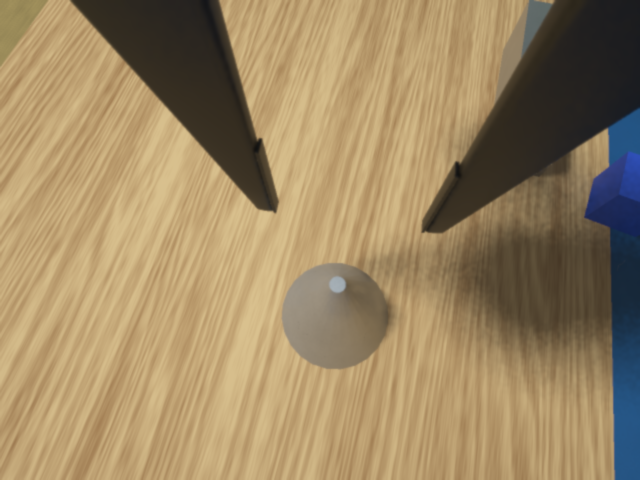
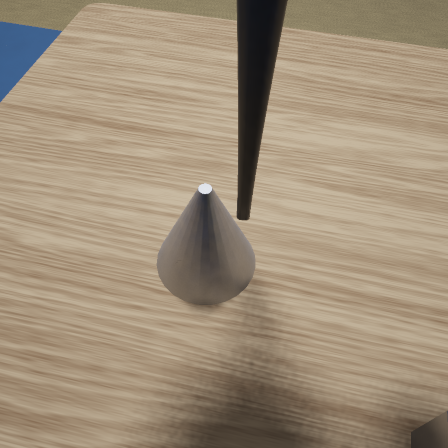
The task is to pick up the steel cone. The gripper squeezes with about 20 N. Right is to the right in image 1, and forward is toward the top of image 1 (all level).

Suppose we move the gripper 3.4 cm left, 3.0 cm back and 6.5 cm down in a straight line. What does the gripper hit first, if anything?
The steel cone
